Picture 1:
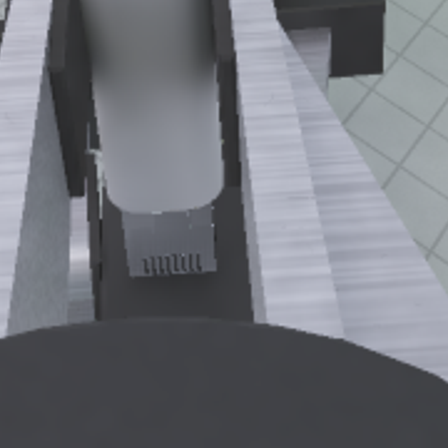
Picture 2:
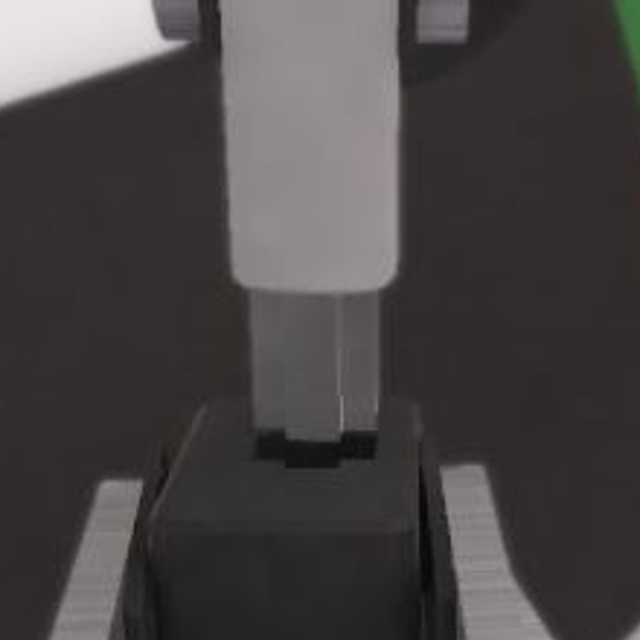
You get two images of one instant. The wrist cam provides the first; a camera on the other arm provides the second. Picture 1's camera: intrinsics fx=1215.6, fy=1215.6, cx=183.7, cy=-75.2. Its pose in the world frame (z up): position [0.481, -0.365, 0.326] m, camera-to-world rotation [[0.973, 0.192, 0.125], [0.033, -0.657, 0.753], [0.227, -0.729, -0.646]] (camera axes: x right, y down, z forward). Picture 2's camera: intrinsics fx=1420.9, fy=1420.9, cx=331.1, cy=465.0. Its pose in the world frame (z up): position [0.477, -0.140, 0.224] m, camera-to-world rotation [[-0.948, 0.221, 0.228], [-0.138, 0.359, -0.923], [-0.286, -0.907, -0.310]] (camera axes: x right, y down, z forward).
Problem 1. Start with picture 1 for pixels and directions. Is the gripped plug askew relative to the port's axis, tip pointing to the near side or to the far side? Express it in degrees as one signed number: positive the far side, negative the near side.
-7

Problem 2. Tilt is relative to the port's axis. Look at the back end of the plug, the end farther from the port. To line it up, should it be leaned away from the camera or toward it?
Toward it
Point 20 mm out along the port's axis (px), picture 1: (167, 156)
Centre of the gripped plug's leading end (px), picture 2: (317, 417)
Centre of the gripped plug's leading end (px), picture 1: (172, 255)

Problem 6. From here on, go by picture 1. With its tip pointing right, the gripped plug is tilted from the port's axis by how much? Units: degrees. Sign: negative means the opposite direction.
+1

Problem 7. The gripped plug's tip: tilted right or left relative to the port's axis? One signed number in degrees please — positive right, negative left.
+1
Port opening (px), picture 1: (173, 247)

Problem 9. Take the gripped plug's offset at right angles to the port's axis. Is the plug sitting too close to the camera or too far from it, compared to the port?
Too close

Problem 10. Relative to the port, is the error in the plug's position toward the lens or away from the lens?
Toward the lens
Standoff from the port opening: 2 mm
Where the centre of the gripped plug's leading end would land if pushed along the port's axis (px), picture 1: (173, 264)
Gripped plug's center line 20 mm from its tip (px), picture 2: (314, 219)
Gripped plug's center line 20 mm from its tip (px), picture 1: (162, 149)
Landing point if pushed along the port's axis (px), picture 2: (318, 437)
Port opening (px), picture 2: (315, 447)

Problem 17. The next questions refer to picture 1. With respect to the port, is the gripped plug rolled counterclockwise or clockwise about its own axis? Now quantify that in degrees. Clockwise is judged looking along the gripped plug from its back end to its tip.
0 deg
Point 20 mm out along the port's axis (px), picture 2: (307, 242)
